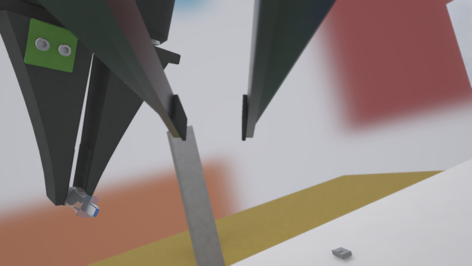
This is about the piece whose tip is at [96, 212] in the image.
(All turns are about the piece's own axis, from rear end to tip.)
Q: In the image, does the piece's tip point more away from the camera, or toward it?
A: Toward
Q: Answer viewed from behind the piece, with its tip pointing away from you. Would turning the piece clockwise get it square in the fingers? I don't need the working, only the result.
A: Yes
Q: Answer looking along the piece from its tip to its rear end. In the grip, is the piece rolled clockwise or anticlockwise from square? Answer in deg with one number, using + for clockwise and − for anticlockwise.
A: 18
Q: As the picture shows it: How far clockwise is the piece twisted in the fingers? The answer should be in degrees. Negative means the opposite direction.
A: 18
